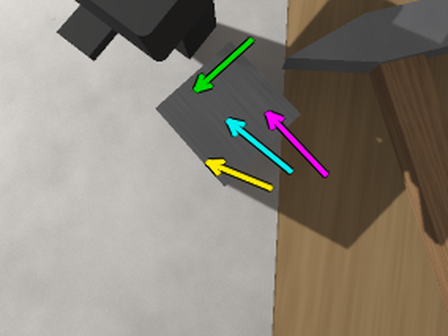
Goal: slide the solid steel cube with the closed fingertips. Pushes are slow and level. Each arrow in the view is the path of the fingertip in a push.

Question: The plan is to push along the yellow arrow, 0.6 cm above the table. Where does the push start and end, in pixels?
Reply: From (270, 187) to (208, 162)

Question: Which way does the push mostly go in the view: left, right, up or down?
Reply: left

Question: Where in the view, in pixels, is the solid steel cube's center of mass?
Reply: (228, 117)

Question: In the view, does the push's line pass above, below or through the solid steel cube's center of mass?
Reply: Below it

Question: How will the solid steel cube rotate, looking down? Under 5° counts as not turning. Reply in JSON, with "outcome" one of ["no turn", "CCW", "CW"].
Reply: {"outcome": "CW"}
